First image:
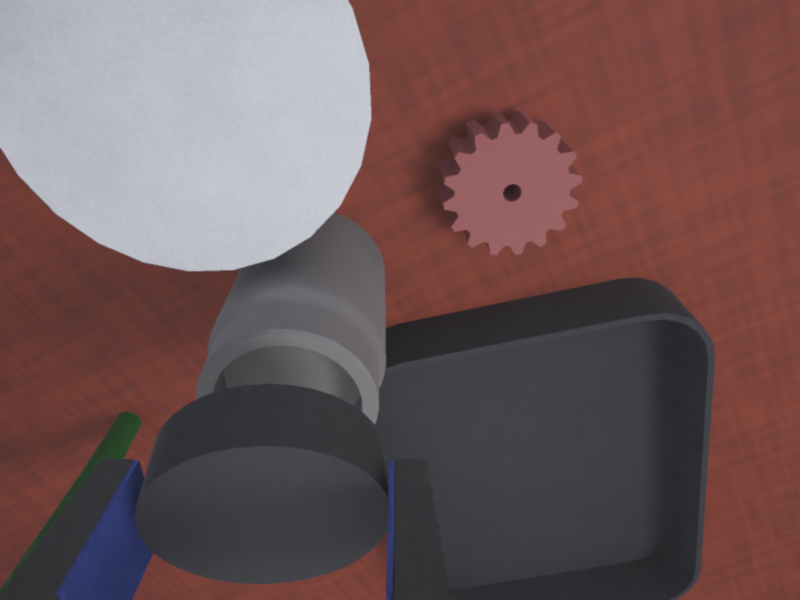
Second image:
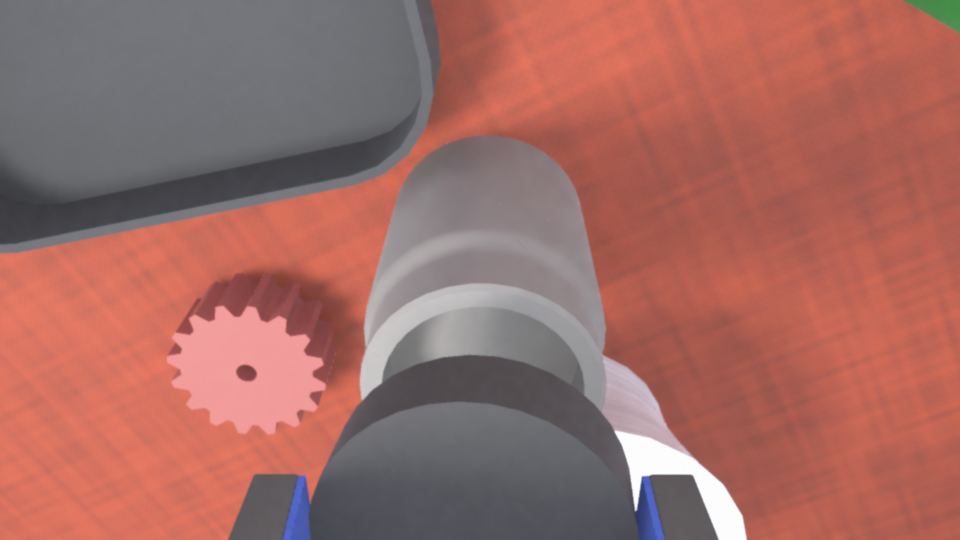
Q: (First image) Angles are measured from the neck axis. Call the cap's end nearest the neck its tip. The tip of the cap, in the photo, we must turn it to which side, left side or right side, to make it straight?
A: right

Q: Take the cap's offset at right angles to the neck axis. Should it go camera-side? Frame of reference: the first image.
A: No.

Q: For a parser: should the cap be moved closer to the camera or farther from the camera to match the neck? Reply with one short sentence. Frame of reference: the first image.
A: It should be moved farther from the camera.

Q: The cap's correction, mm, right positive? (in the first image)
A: 1 mm

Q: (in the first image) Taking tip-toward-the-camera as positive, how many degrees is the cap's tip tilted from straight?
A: 7 degrees
